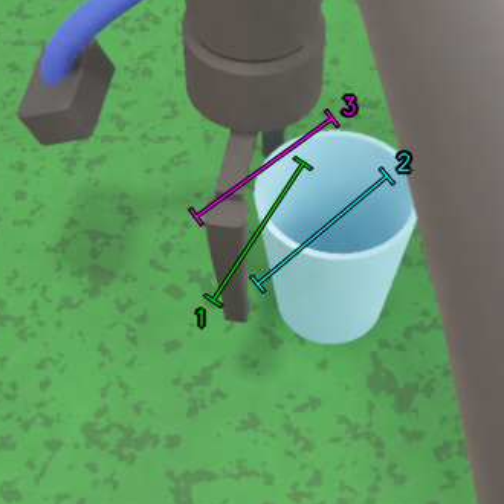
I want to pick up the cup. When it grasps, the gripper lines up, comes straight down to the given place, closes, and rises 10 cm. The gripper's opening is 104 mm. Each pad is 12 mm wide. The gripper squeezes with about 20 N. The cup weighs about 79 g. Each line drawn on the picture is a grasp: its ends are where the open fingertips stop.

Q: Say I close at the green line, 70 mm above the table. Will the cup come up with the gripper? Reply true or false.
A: false
